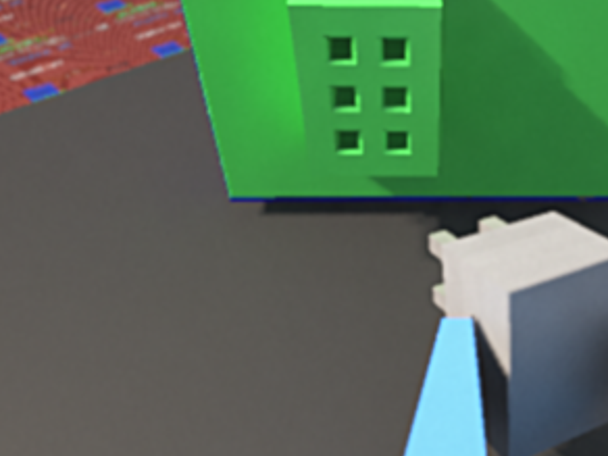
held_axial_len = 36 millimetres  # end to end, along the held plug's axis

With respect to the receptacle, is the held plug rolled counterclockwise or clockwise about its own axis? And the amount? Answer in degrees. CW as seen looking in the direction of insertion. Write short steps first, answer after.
Across its leading end, its midline runs from (433, 294) to (495, 274)
Matched to the receptacle, that would run from (433, 294) to (495, 274)
So it's rolled about 0°
So: 0 degrees
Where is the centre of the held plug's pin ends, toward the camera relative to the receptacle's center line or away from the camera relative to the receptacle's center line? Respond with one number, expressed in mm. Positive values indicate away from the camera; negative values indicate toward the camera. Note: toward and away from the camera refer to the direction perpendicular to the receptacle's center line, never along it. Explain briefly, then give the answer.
Leading end at (465, 284), receptacle at (370, 99)
Gap along the axis ≈ 42.1 mm
Pushed straight in, it lands at (456, 167)
Its miss has a component of 68.4 px away from the camera
Scale that way ≈ 3.49 px/mm
Offset = 68.4 / 3.49 = 19.6 mm
So: 19.6
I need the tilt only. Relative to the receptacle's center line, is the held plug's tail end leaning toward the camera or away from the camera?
Toward
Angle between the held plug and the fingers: 33 degrees
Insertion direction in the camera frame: [-0.04, -0.74, 0.67]
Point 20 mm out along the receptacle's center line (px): (366, 148)
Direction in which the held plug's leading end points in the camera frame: [-0.49, -0.42, 0.77]
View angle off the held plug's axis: 40 degrees
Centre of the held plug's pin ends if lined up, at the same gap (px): (362, 215)
